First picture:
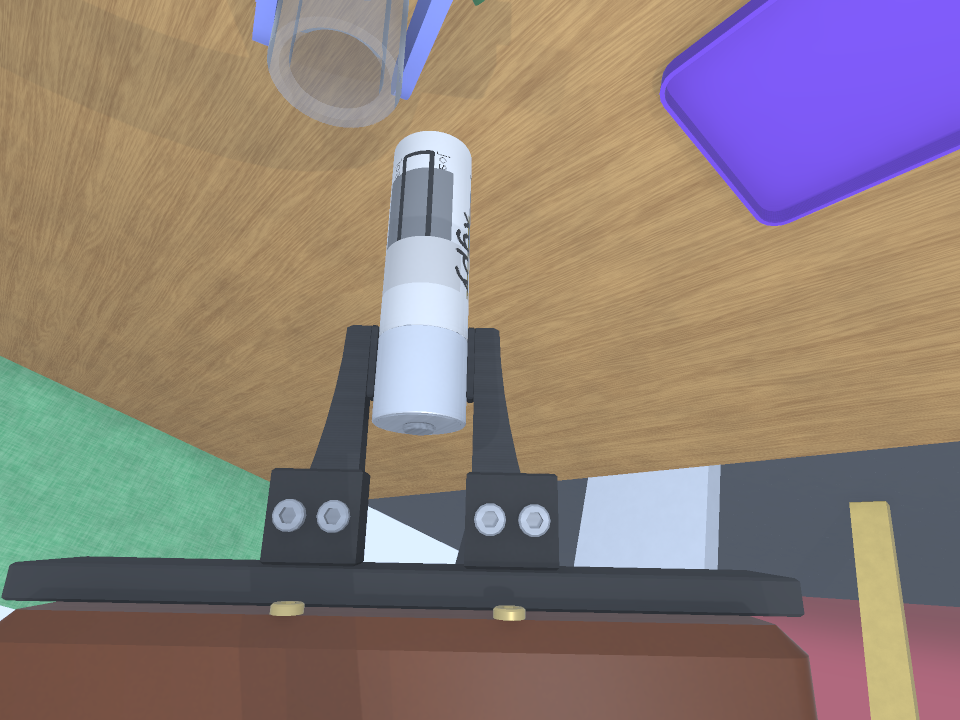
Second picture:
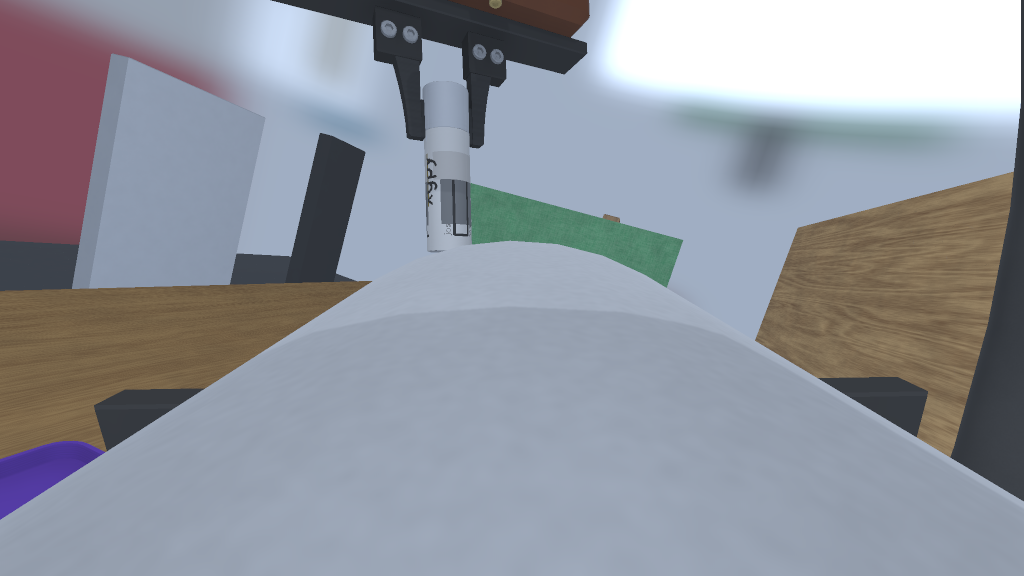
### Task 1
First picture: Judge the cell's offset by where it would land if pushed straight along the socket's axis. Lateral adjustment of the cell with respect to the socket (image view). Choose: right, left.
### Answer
Left
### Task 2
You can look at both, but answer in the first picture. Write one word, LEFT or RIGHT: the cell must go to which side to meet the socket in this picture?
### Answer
LEFT
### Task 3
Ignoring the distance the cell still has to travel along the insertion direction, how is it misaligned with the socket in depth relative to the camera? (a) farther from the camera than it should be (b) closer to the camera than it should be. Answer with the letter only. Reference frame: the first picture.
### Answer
a
